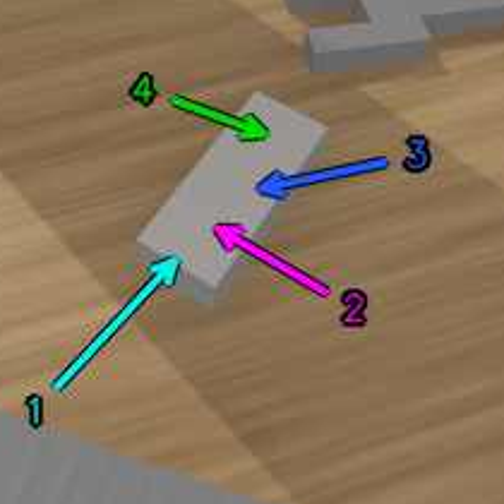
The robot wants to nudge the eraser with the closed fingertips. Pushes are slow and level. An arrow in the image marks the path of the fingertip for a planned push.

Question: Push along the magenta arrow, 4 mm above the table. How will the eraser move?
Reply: It slides, and turns clockwise by about 30° (seen from above).
